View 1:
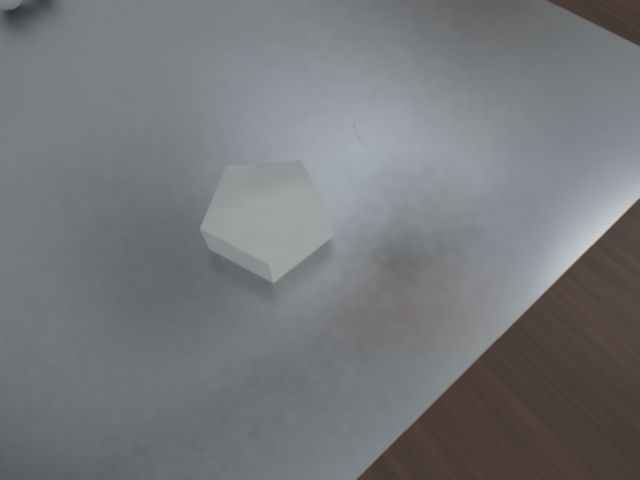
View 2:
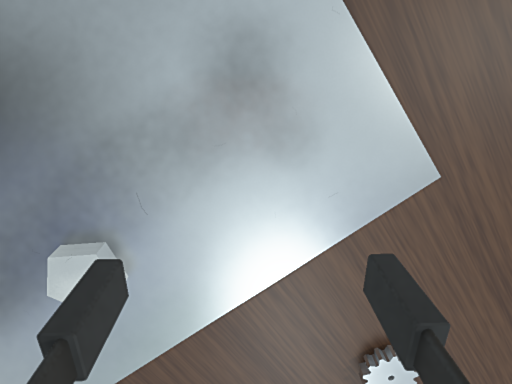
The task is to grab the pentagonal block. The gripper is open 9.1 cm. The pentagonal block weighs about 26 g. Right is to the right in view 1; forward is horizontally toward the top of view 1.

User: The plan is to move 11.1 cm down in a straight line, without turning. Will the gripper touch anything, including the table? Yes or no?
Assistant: Yes
